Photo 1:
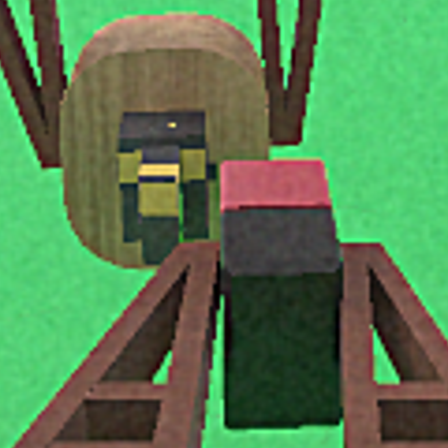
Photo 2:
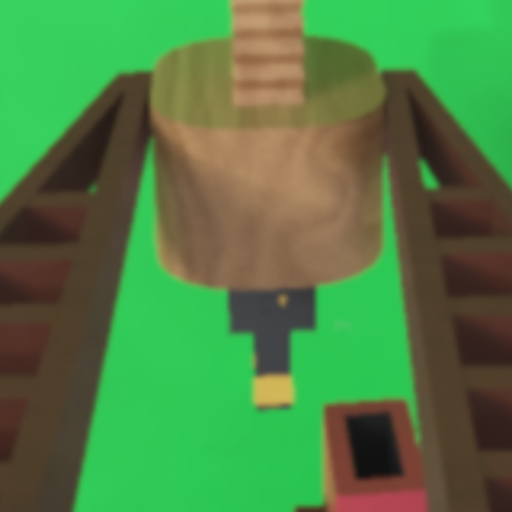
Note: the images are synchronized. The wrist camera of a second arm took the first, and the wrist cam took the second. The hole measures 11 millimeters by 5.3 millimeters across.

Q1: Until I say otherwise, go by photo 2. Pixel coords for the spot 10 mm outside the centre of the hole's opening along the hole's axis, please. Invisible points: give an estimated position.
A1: (374, 370)
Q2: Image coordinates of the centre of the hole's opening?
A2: (373, 444)
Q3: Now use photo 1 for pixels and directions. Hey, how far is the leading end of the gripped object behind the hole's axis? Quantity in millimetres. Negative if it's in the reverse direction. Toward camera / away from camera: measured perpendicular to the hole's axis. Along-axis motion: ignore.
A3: 1.9
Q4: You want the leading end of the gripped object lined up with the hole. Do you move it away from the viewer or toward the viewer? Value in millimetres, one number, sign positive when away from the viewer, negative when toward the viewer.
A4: -1.9
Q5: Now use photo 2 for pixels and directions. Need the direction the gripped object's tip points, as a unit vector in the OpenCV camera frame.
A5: [0.00, 0.97, 0.26]
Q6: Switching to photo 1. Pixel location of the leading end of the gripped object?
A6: (160, 222)
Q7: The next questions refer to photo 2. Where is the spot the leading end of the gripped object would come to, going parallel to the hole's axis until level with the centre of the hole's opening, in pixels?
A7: (273, 442)
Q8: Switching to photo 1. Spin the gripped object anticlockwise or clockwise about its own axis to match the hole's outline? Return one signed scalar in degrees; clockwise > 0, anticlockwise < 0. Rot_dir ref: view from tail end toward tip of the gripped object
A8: -1
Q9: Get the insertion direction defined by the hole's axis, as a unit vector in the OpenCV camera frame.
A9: [0.08, 0.29, -0.95]
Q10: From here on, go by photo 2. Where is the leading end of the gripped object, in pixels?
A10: (272, 385)
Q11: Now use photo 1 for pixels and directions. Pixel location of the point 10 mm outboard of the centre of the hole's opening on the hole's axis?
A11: (269, 196)
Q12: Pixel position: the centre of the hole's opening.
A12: (272, 235)
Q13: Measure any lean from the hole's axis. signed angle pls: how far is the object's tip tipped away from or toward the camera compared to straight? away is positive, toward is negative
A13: -3°
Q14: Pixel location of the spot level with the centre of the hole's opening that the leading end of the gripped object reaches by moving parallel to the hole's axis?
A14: (157, 254)
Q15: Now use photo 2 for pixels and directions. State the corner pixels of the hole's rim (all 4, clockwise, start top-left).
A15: (345, 415), (389, 412), (403, 475), (356, 479)
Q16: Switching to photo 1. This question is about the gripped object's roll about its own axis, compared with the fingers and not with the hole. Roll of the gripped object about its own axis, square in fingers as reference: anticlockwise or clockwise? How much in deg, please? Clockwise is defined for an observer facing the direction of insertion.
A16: Anticlockwise, 3 degrees
